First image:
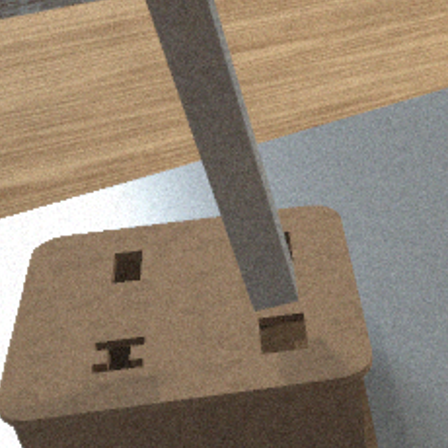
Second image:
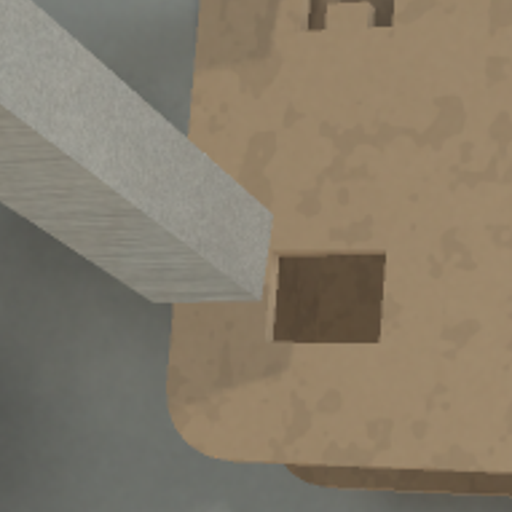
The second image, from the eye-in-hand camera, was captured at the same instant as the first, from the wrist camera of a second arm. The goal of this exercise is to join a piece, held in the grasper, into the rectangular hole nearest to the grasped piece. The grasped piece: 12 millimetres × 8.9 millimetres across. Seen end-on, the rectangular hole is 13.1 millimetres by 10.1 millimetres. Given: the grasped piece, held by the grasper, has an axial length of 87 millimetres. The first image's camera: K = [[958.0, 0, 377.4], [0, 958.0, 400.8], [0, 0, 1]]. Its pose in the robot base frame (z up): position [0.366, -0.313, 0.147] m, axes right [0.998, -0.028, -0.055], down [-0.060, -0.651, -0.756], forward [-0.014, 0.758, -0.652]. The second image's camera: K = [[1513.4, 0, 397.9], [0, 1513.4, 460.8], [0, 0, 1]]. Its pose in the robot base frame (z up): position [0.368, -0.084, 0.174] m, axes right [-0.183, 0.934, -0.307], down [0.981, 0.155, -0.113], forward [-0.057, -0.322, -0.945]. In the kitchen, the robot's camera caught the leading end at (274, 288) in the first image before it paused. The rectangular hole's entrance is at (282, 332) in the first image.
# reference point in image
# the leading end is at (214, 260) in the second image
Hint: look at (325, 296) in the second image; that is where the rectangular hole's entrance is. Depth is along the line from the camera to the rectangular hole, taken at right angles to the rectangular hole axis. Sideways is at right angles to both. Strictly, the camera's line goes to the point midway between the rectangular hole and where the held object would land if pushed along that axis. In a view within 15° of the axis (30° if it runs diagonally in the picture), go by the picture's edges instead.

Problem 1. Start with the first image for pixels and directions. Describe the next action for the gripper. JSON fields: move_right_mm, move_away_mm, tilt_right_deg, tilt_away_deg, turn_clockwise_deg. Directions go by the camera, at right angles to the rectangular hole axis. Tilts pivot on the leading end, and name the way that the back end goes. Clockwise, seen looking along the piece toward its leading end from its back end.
{"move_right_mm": 0.4, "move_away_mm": 5.9, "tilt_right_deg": 7, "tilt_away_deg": 4, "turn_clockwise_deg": 0}
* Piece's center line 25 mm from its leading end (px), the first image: (240, 182)
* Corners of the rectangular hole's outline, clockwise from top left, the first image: (258, 318), (303, 312), (308, 348), (261, 354)
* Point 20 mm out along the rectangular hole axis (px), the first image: (271, 253)
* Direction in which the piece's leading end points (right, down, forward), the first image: [0.17, 0.68, 0.71]
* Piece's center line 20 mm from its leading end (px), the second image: (105, 176)
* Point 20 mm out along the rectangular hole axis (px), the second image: (250, 251)
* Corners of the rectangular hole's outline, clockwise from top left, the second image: (272, 250), (386, 250), (379, 343), (264, 342)
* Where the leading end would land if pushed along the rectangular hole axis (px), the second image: (274, 293)
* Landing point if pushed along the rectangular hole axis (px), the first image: (283, 349)
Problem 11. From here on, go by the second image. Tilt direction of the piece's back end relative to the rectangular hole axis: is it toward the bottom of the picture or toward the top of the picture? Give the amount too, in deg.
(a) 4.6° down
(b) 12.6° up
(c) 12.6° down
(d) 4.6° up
d
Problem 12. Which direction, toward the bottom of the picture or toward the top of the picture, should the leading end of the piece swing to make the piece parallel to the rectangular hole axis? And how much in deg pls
4.6° up
